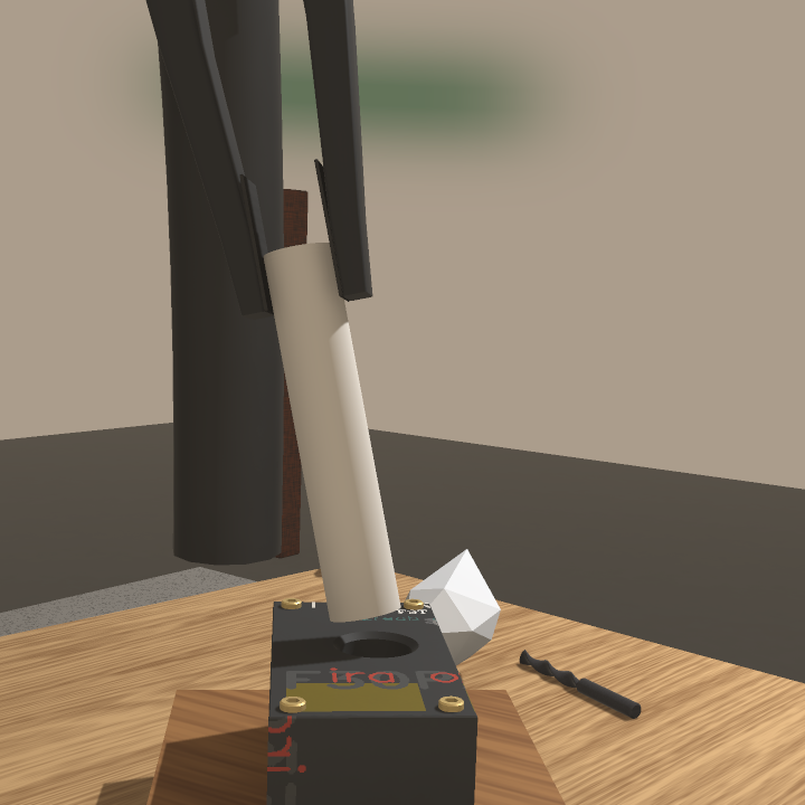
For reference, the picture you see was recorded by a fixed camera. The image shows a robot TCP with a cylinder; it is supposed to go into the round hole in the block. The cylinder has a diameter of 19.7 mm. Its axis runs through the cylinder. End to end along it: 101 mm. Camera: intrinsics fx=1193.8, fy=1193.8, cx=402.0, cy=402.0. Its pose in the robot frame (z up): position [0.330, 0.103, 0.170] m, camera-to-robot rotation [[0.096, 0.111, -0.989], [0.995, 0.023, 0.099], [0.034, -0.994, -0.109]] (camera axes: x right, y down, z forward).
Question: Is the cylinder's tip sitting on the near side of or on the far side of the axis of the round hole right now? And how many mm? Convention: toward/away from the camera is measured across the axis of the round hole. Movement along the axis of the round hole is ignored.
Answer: 0.0 mm

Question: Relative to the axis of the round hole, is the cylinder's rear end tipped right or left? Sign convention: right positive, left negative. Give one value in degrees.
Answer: -12

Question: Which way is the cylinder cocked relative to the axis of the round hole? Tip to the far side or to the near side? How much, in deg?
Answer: near side, 7°

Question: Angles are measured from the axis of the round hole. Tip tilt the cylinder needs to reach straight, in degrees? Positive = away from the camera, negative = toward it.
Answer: +7°

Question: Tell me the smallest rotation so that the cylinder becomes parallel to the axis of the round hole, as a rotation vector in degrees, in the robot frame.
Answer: [-12, 8, 0]

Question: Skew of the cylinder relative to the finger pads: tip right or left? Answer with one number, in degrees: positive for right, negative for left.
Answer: 0

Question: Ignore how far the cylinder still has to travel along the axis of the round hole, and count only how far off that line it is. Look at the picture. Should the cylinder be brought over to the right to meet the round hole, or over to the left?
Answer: right

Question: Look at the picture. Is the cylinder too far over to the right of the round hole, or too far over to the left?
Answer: left

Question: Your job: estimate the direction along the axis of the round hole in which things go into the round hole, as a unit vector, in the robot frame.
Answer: [0.00, 0.00, -1.00]
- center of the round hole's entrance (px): [375, 644]
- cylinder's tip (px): [365, 613]
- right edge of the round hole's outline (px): [412, 645]
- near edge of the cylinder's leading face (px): [364, 619]
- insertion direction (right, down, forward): [-0.03, 0.99, 0.11]
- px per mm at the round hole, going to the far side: 1.1
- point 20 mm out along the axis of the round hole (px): [378, 572]
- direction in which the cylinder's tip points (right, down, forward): [0.18, 0.98, -0.01]
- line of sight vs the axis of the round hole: 72°
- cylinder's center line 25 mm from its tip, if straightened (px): [368, 523]
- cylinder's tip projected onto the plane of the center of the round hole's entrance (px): [364, 643]
